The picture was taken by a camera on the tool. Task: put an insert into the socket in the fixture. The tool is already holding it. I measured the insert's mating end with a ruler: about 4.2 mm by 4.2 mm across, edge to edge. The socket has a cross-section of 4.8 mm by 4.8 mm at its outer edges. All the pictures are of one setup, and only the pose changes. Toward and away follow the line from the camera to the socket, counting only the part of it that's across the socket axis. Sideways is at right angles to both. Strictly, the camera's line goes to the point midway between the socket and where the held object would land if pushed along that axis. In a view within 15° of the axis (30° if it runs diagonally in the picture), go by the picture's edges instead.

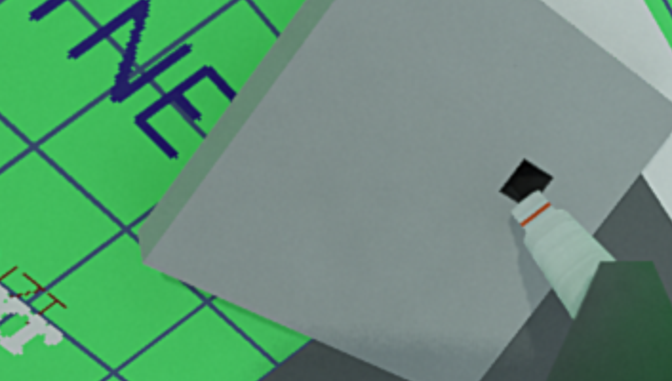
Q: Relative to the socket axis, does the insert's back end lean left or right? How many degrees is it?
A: left, 0.1 degrees

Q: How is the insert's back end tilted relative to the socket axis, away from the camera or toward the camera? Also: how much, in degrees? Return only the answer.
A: away, 0.1 degrees

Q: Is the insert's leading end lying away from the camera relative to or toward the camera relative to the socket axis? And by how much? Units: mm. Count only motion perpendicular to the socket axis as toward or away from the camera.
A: away, 1.0 mm

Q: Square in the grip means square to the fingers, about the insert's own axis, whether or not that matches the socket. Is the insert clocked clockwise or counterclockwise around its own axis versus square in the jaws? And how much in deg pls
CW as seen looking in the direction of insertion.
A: counterclockwise, 29.2 degrees

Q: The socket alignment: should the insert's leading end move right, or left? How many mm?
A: right, 1.5 mm

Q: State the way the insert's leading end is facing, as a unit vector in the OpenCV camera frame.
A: [-0.43, -0.43, 0.80]

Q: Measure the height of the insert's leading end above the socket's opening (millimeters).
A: 2.9 mm

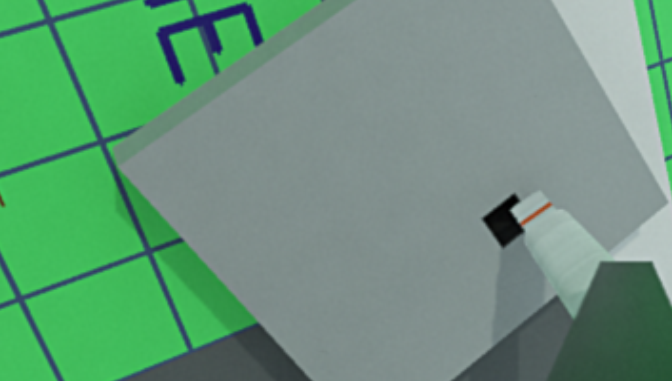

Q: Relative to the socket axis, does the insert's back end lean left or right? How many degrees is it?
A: left, 2.5 degrees

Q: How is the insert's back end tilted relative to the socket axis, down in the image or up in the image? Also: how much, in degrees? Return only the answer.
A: down, 8.3 degrees

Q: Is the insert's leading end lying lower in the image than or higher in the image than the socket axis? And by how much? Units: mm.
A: higher, 1.9 mm

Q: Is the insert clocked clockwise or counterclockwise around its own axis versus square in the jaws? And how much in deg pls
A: counterclockwise, 26.4 degrees

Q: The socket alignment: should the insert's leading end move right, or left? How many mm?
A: left, 2.2 mm

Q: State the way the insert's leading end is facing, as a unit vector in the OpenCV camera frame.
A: [-0.43, -0.43, 0.80]

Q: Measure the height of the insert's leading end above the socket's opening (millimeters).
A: 1.7 mm

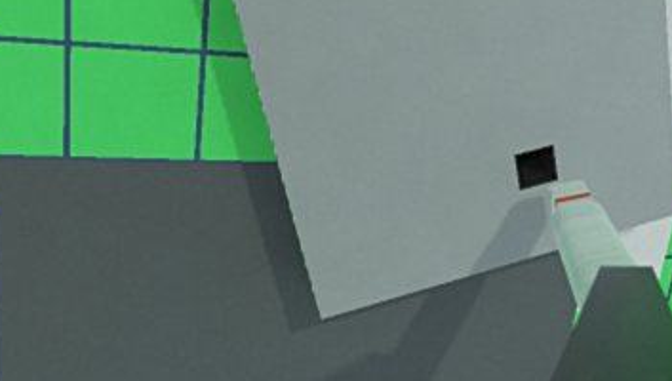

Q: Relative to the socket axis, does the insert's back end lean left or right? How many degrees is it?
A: left, 7.0 degrees

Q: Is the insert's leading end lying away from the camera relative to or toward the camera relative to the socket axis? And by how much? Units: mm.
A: away, 2.0 mm

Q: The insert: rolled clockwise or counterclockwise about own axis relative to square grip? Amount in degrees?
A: counterclockwise, 4.2 degrees

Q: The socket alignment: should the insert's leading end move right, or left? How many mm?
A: left, 1.0 mm

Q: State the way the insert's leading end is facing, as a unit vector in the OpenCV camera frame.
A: [-0.27, -0.49, 0.83]

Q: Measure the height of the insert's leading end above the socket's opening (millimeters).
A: 5.3 mm

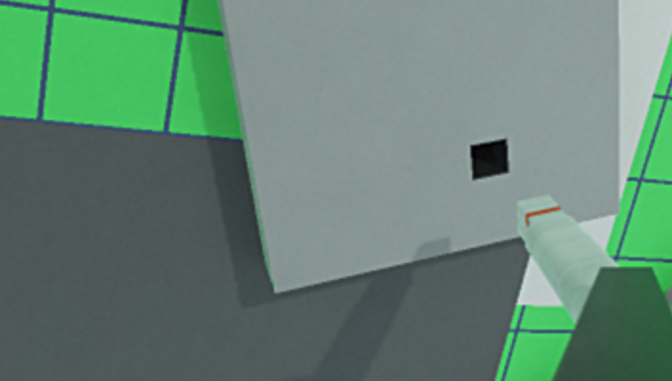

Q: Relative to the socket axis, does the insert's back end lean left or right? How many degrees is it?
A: 0.0 degrees

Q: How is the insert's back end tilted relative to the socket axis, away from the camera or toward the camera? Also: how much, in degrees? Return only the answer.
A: 0.0 degrees

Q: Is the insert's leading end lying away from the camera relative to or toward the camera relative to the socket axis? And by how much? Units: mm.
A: 0.0 mm

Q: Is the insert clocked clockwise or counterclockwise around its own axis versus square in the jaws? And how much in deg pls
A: 0.0 degrees

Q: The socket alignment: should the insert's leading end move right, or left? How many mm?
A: 0.0 mm

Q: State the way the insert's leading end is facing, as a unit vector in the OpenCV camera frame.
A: [-0.43, -0.43, 0.80]

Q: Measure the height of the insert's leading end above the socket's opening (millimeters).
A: 15.0 mm

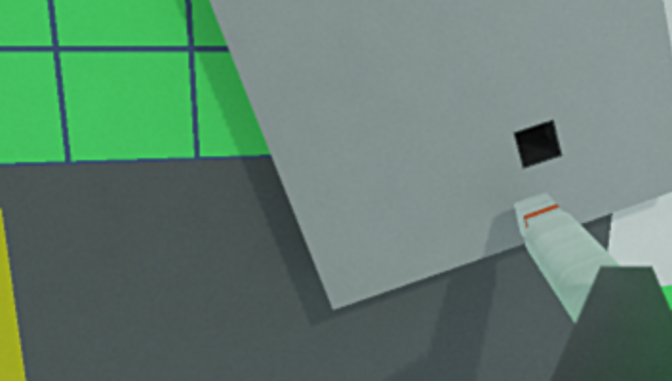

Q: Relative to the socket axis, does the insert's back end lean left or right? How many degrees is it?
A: right, 5.0 degrees

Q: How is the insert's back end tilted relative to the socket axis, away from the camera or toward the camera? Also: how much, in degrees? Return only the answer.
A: away, 3.4 degrees

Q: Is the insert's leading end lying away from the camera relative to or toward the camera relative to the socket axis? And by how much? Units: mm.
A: away, 5.1 mm

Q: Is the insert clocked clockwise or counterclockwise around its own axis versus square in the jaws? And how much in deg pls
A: counterclockwise, 8.1 degrees

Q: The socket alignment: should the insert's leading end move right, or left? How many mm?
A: right, 5.0 mm

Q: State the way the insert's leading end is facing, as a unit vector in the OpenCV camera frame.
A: [-0.43, -0.43, 0.80]

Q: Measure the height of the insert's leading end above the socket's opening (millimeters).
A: 3.4 mm

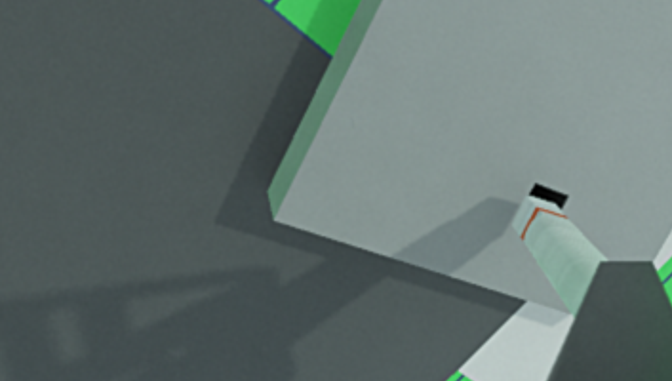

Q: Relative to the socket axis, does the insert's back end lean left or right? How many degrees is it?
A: right, 3.1 degrees

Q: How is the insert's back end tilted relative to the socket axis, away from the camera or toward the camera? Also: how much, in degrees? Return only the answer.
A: away, 2.2 degrees

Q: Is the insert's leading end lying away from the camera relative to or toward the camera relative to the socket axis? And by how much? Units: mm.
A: toward, 2.6 mm

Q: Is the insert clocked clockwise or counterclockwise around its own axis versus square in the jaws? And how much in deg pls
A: clockwise, 30.2 degrees

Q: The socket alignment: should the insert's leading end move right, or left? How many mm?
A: right, 1.6 mm

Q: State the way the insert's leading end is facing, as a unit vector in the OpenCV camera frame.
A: [-0.43, -0.43, 0.80]

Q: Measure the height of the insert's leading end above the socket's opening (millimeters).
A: 3.0 mm

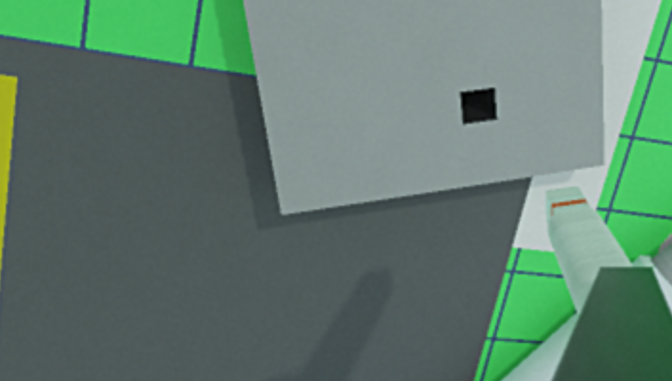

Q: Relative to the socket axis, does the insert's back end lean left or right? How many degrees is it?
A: left, 1.2 degrees

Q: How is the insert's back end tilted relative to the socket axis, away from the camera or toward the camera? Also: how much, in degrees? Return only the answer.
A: away, 0.7 degrees

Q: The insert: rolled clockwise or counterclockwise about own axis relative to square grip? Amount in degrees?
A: 0.0 degrees

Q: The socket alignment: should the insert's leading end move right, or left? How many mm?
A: left, 3.6 mm

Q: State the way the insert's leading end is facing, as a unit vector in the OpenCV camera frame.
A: [-0.30, -0.47, 0.83]

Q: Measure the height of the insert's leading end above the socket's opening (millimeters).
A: 31.1 mm

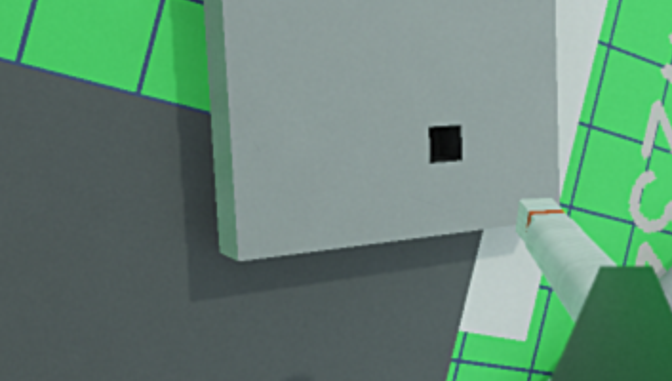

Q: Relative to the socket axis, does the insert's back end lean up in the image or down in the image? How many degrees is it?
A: down, 20.6 degrees

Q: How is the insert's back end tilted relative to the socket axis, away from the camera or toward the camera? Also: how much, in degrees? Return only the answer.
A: toward, 5.7 degrees

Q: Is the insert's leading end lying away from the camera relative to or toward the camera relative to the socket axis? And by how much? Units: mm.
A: toward, 0.6 mm

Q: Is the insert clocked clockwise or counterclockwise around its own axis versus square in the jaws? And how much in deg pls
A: clockwise, 10.0 degrees

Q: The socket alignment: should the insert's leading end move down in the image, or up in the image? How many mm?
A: up, 6.5 mm

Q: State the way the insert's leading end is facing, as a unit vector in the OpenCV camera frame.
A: [-0.43, -0.43, 0.80]

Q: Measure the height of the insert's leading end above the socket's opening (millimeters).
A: 25.3 mm
